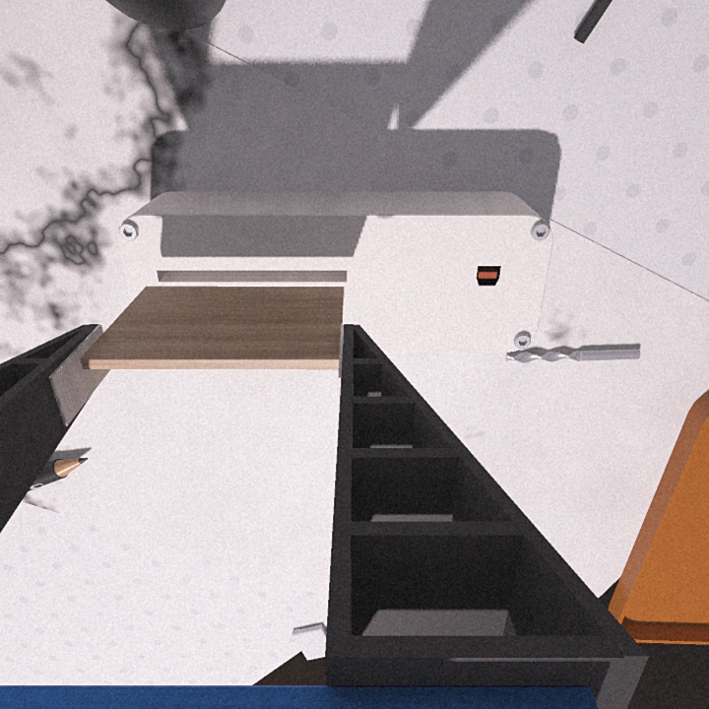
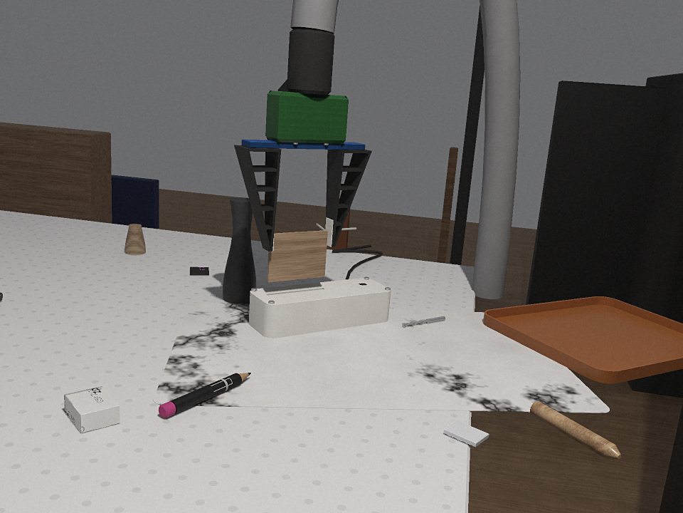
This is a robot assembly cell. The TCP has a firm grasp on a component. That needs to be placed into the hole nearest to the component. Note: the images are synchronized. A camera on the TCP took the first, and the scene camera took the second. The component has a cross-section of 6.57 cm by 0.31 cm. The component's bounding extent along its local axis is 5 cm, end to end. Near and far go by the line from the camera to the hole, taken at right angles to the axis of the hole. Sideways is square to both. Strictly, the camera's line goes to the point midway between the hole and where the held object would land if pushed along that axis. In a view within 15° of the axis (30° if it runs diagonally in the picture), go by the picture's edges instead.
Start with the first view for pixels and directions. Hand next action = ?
It's lined up and straight, so push it straight in.
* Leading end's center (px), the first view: (245, 290)
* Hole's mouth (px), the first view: (252, 276)
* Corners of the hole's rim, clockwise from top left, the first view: (156, 270), (347, 270), (347, 282), (158, 282)
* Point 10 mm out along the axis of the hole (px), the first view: (247, 286)
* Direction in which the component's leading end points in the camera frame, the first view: [0.00, -0.49, 0.87]
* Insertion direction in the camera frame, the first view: [0.00, -0.49, 0.87]
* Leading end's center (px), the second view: (296, 279)
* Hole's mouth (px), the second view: (295, 291)
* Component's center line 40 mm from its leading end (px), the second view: (298, 241)
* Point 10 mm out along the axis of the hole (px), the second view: (296, 282)
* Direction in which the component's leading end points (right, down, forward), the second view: [-0.07, 0.97, 0.25]
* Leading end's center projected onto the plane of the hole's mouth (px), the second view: (295, 291)
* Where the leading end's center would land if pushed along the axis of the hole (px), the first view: (252, 276)

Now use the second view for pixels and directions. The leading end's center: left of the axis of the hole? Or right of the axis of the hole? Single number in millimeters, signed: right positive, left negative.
0
